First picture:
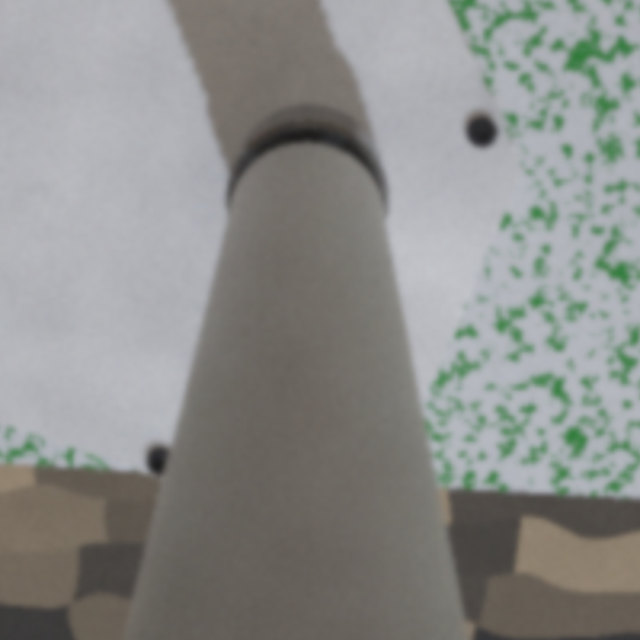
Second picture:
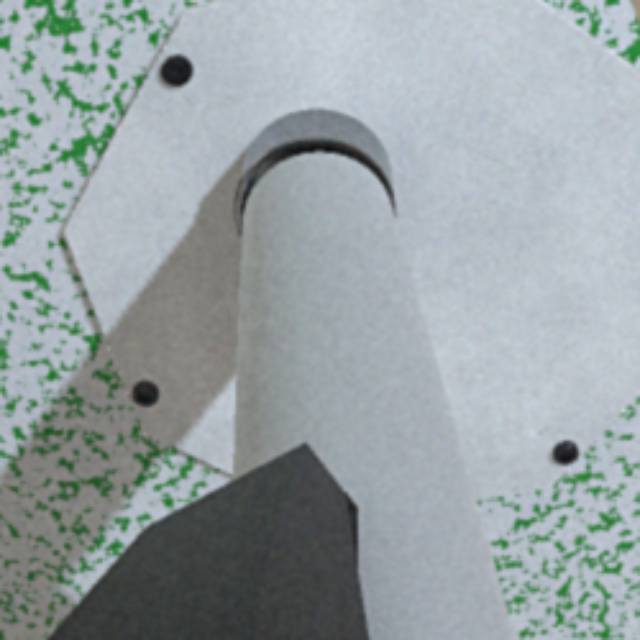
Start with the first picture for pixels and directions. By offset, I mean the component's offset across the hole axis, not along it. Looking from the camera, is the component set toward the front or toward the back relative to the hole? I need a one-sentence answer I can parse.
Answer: It is set toward the back.
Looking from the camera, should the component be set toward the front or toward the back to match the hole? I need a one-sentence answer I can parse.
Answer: It should be set toward the front.
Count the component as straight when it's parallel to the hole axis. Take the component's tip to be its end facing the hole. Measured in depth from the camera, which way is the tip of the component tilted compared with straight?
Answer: Toward the camera
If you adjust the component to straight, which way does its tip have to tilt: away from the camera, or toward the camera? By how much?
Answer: Away from the camera, 4.6 degrees
